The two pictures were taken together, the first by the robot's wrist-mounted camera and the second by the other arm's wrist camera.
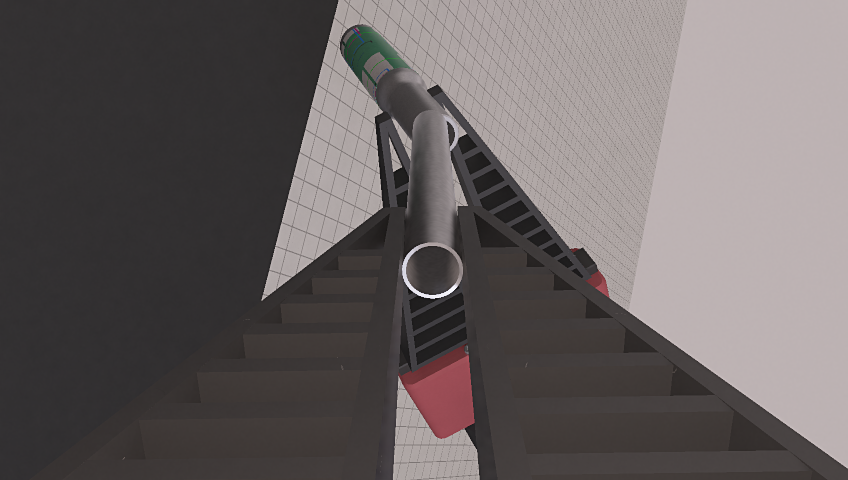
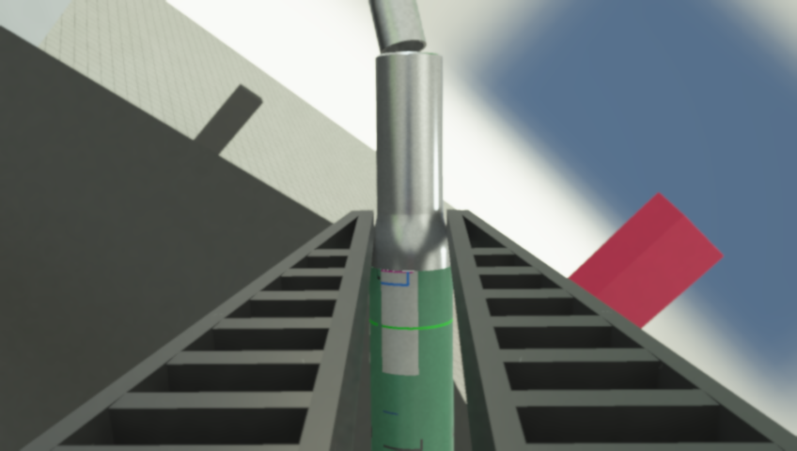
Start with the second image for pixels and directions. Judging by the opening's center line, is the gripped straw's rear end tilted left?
Yes
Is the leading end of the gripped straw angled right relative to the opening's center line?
Yes
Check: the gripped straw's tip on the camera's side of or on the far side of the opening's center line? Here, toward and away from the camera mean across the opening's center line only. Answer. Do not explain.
Far side
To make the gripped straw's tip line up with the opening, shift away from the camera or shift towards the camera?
Towards
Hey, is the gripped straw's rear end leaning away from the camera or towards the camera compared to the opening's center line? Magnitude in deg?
Away, 14 deg
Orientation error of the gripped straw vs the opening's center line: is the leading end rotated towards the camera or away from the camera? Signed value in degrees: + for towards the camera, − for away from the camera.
14
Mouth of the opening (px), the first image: x=437, y=136
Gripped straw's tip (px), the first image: x=430, y=127
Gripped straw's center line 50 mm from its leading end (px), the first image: x=431, y=176
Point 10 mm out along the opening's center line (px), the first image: x=448, y=149
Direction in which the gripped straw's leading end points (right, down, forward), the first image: [0.00, -0.36, 0.93]
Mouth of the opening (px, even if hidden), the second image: x=408, y=55
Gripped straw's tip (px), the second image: x=403, y=49
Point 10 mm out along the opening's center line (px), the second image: x=408, y=3
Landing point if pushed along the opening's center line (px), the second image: x=403, y=58
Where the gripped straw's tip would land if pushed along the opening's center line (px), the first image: x=428, y=125
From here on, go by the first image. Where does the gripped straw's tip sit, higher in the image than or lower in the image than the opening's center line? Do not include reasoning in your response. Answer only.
Higher
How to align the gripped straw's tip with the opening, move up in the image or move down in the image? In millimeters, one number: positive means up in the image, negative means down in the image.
-3.9
